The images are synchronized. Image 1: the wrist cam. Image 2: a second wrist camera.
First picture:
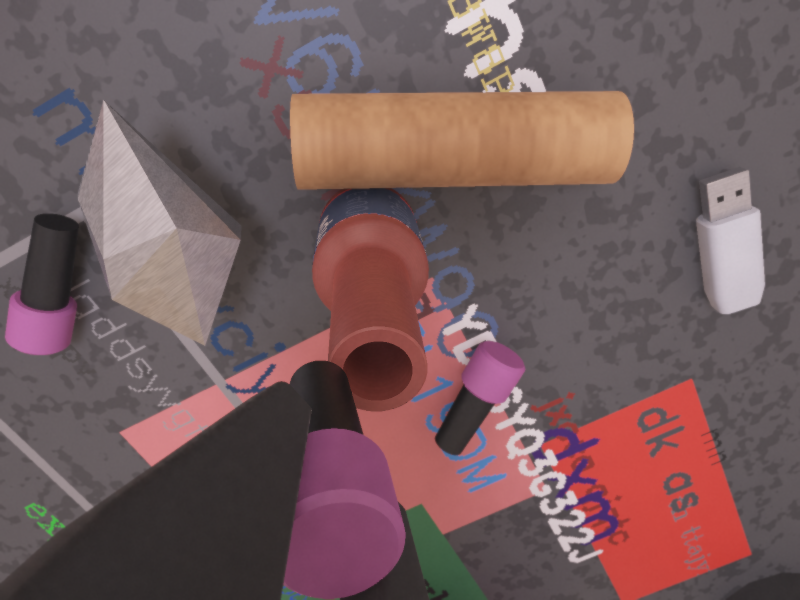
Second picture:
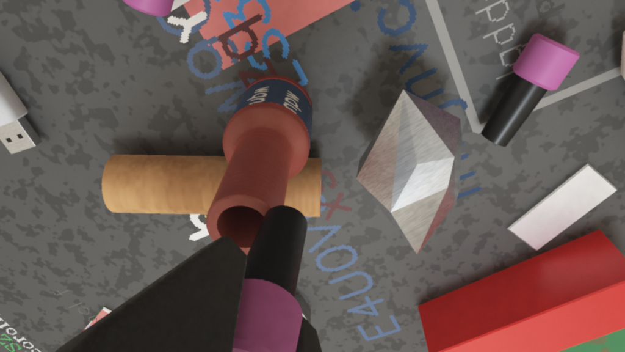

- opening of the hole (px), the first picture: (377, 371)
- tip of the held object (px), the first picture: (319, 386)
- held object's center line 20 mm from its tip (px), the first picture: (327, 457)
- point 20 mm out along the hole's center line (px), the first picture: (383, 447)
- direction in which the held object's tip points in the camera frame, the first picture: [-0.18, -0.37, 0.91]
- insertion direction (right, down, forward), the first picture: [-0.07, -0.44, 0.90]
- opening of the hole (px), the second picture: (242, 227)
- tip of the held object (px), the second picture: (285, 223)
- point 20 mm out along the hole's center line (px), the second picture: (224, 288)
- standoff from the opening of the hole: 1 mm
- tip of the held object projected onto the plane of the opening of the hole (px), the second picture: (285, 221)
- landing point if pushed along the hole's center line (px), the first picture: (319, 384)
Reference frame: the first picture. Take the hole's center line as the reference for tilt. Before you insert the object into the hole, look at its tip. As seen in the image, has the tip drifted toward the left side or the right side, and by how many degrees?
The left side, 6 degrees
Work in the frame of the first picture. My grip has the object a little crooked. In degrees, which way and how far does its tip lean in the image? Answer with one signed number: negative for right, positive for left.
6°
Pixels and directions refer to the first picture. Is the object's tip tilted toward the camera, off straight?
No.
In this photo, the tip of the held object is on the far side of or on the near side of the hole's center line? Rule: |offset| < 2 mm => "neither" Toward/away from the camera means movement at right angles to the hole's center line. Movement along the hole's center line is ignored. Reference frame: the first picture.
far side
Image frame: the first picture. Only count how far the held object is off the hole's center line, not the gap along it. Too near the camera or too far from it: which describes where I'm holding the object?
Too far from it.
